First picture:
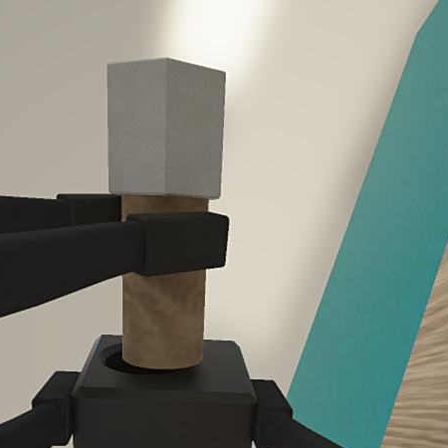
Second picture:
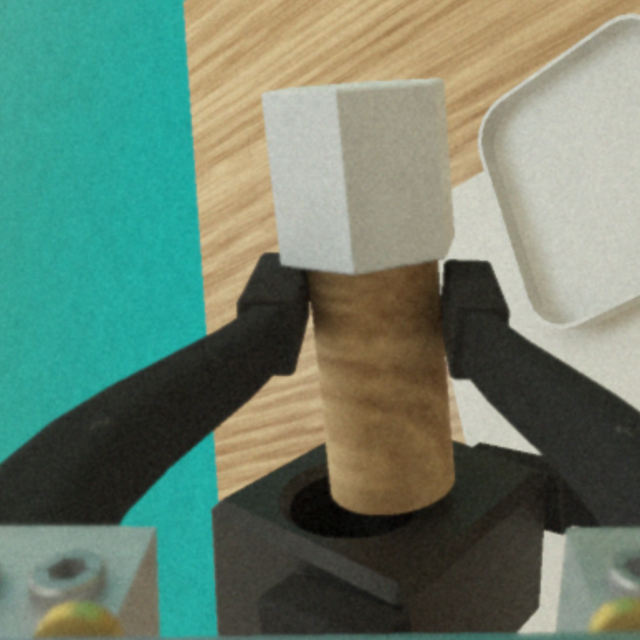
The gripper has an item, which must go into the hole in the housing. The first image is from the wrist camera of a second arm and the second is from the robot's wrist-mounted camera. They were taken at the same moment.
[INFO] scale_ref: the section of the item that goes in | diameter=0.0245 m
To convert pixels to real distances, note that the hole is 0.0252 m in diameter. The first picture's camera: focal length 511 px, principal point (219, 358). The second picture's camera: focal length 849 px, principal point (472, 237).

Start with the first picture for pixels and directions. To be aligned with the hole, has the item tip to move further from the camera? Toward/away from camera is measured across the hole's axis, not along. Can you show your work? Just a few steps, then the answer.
The first picture: tip at (163, 357), hole at (145, 356)
The second picture: tip at (393, 481), hole at (354, 495)
Let g be the gap along the axis, d the offset away from the first picture's camera, and s the offset to the right in the first picture
s ≈ 5.5 mm
In the first picture it looks 0.0 mm out along the axis: 0.93 g + 0.36 d - 0.01 s = 0.0
In the second picture it looks 7.6 mm across the axis (right is positive): -0.77 d + 0.64 s = 7.6
Solving: g = 2.1 mm, d = -5.3 mm
Answer: yes
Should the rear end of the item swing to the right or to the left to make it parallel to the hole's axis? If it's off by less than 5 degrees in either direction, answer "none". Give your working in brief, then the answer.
Tip at (163, 357)
50 mm back along its center line: (165, 186)
If it were straight, that would be at (170, 186)
The difference has a component of 4.2 px to the left
At about 3.64 px/mm, that's 4.2 / 3.64 = 1.2 mm
Its rear end leans asin(1.2 / 50) = 1° that way, so its tip points to the right
Answer: none
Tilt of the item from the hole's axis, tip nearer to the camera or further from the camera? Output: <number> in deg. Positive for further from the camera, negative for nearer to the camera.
-6
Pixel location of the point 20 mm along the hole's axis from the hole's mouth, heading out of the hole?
(147, 295)
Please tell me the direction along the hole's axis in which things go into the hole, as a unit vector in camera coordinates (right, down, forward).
[-0.08, 0.93, 0.36]
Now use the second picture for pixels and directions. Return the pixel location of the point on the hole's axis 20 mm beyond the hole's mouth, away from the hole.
(354, 402)
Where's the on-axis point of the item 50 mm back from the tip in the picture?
(370, 237)
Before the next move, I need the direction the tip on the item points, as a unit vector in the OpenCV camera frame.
[0.06, 0.97, 0.21]
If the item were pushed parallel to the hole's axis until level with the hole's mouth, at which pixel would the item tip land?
(393, 491)
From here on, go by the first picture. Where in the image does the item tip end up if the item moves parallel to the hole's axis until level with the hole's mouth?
(162, 363)
